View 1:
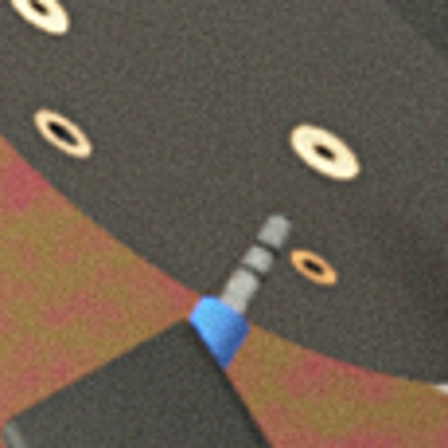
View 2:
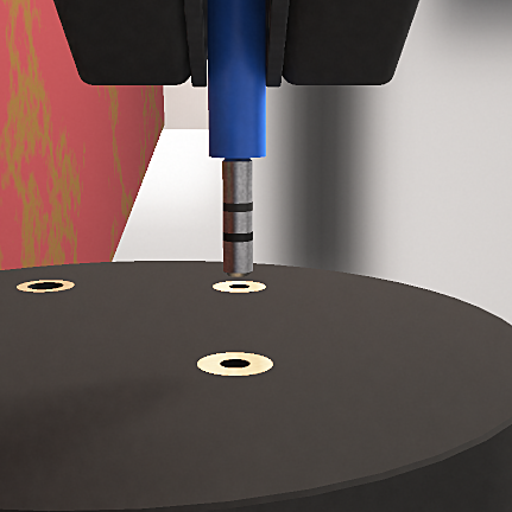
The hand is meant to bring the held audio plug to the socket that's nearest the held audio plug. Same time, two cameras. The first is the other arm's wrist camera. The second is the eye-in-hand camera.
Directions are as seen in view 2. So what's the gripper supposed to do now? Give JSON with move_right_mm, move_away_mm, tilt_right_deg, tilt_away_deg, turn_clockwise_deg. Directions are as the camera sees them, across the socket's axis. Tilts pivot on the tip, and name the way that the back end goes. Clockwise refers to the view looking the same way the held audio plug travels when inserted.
{"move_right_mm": -0.4, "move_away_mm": 0.4, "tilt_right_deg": 0, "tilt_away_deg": 0, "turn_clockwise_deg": 0}
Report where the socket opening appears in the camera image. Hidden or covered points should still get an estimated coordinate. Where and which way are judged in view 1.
(324, 152)
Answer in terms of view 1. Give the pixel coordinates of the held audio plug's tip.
(284, 221)
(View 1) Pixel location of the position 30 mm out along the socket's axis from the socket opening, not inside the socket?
(200, 350)
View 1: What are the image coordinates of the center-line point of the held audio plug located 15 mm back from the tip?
(221, 322)
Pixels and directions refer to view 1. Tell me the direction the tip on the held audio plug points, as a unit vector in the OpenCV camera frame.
[0.48, -0.71, 0.52]
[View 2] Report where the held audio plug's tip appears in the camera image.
(238, 274)
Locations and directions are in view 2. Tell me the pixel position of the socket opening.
(235, 363)
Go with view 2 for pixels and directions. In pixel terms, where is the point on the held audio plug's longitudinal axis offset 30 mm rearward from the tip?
(236, 14)
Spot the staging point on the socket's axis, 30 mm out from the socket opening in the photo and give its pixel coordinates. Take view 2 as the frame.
(234, 113)
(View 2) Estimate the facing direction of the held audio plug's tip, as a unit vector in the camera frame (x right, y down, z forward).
[0.01, 0.99, 0.14]
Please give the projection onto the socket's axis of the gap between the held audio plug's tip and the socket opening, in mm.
11.0 mm
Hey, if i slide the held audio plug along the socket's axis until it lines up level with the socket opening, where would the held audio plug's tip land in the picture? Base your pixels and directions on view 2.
(238, 364)
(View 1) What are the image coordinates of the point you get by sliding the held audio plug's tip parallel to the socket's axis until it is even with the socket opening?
(327, 152)
